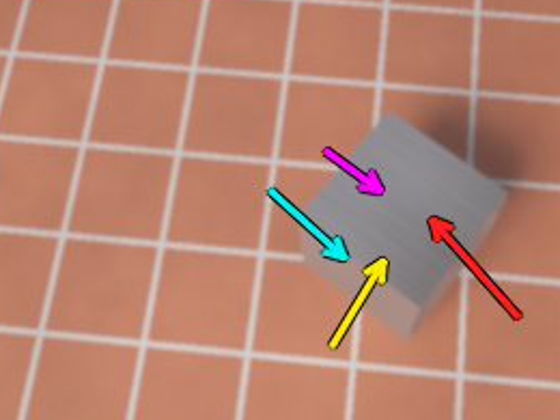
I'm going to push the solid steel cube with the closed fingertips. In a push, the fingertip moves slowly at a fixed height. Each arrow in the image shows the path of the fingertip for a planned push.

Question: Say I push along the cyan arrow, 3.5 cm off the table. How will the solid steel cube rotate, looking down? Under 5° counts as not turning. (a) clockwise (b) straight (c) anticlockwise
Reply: c
